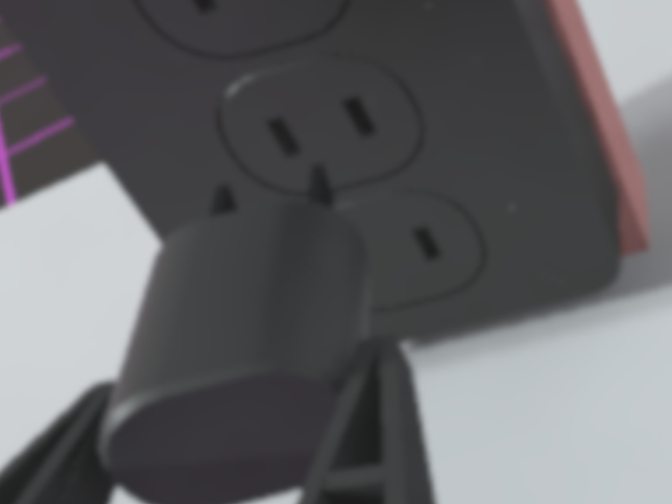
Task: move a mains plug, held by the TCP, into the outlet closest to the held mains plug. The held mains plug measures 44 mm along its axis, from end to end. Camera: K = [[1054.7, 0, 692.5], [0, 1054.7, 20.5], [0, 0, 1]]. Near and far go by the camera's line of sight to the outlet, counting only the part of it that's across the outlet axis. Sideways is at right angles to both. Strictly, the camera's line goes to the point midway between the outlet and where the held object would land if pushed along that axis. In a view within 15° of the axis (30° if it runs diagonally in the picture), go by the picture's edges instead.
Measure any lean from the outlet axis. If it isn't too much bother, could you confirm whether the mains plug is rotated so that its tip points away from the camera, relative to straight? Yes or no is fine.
Yes
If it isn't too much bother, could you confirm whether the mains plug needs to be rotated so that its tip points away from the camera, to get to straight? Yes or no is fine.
No
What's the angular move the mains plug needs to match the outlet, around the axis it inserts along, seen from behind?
9 degrees counterclockwise
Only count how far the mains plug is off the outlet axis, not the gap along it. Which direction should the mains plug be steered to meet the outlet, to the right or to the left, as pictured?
It should be steered to the right.
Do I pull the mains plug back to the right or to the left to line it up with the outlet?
right
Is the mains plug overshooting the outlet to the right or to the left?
left
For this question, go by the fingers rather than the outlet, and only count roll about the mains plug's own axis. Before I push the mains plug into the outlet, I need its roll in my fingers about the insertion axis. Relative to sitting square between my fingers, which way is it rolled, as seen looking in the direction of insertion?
Clockwise
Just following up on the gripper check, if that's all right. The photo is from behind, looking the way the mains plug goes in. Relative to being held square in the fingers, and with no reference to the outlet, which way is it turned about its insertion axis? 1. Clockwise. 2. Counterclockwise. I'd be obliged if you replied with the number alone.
1
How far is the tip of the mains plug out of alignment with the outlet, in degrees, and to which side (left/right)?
7 degrees, left
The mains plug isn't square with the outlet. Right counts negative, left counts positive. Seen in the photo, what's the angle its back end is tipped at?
-7°
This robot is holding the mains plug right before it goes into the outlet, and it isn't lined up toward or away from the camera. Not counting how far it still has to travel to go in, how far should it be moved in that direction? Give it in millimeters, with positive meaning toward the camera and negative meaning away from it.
-3.4 mm
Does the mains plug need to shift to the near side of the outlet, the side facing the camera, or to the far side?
far
